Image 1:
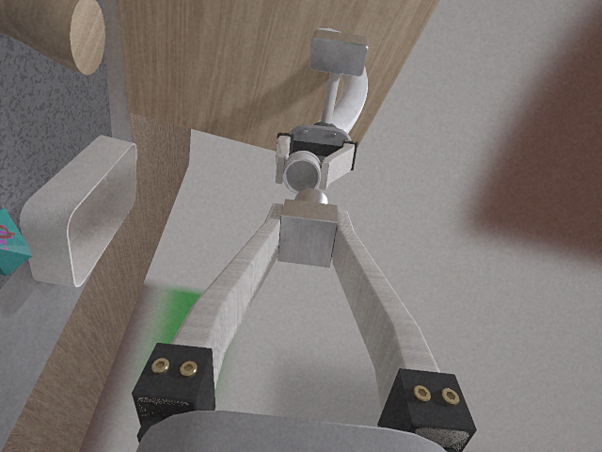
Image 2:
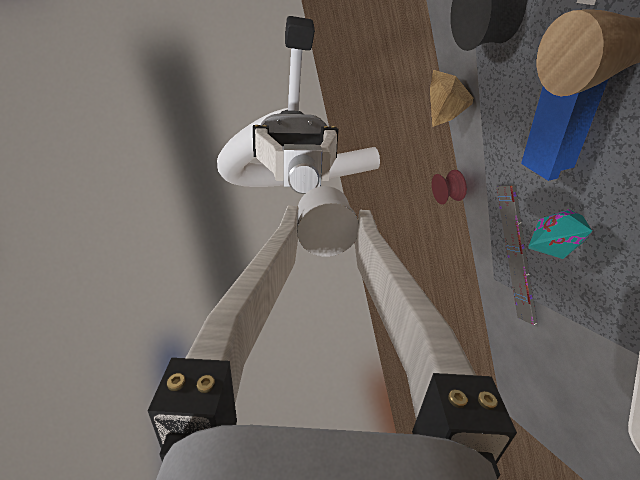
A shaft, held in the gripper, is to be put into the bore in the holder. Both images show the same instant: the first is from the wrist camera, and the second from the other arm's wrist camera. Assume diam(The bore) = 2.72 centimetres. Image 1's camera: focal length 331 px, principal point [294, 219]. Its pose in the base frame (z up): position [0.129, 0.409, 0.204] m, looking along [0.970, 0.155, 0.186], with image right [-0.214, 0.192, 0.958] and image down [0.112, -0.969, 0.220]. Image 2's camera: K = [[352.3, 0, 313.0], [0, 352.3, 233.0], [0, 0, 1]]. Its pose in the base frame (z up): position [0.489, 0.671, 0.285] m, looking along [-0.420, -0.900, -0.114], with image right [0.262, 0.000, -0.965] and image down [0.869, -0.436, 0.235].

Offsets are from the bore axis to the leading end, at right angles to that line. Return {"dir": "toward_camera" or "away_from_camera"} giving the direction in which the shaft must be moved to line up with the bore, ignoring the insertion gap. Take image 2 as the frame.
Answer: {"dir": "toward_camera"}

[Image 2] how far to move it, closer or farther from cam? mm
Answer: closer, 1.6 mm

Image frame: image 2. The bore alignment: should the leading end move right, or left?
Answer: right

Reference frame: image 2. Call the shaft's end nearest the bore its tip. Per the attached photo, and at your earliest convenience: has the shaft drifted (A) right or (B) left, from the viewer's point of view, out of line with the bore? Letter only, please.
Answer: B

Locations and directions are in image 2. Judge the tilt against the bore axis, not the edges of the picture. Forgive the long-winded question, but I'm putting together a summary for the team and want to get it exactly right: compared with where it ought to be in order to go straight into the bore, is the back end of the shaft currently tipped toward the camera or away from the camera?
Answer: Away

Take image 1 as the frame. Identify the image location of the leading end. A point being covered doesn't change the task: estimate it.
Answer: [310, 202]

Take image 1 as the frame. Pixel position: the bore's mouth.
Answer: [301, 177]

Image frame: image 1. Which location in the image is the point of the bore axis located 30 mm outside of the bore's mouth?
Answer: [300, 187]

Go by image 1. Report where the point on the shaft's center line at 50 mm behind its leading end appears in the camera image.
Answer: [306, 242]

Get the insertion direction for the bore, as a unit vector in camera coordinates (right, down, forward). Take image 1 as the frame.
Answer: [0.05, -0.38, 0.92]

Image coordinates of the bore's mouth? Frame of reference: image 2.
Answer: [323, 209]

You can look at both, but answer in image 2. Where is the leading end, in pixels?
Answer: [303, 179]

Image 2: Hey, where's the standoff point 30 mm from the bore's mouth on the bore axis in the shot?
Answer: [318, 188]

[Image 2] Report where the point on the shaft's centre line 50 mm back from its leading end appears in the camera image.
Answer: [301, 162]

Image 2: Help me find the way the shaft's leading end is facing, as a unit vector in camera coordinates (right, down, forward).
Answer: [0.06, 0.43, -0.90]

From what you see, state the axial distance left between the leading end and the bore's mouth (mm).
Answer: 51.7 mm

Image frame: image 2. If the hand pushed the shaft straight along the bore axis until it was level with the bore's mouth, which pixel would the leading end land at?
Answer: [310, 214]

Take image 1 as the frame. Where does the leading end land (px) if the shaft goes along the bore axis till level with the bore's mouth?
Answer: [310, 182]

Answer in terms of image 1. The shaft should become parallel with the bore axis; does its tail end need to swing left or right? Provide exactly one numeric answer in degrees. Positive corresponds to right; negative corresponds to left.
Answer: 3

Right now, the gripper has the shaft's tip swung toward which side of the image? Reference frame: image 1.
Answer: Right
